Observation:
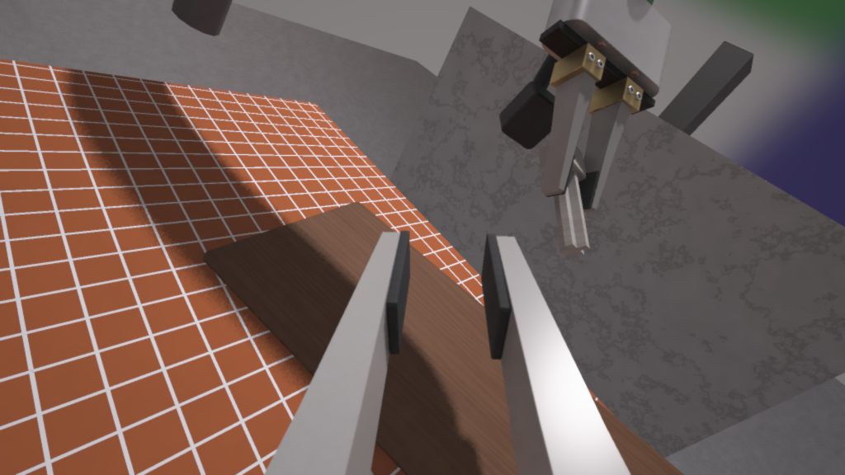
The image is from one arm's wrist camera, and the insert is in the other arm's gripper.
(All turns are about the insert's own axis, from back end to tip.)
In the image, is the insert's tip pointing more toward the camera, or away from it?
toward
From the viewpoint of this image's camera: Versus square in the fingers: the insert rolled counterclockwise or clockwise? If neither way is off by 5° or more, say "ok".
clockwise
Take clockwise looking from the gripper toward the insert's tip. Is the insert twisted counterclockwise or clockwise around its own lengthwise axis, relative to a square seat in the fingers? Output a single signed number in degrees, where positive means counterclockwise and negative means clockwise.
14
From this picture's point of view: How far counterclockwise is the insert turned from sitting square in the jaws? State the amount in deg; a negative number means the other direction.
-14
